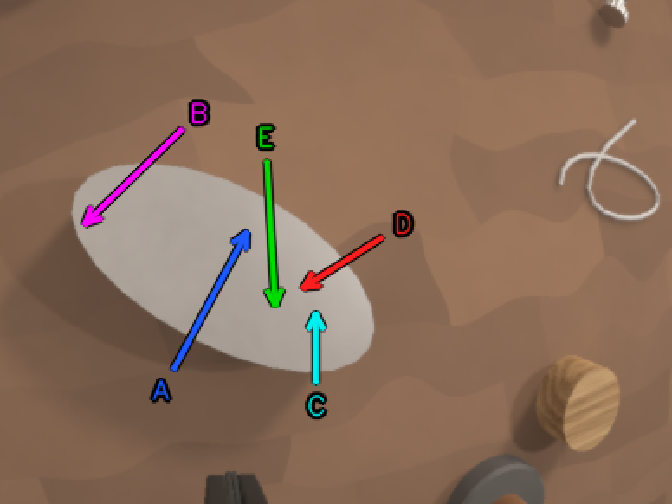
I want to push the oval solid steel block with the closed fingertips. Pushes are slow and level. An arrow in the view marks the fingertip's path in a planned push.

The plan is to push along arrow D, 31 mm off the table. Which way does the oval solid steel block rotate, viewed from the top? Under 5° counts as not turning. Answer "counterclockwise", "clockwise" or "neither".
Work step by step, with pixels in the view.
The push goes from (381, 237) to (303, 287).
In the view, it goes mostly left.
The center of mass is at (226, 266).
The push's line passes below the center of mass.
Pushing left, below the center of mass, turns it clockwise.
Answer: clockwise
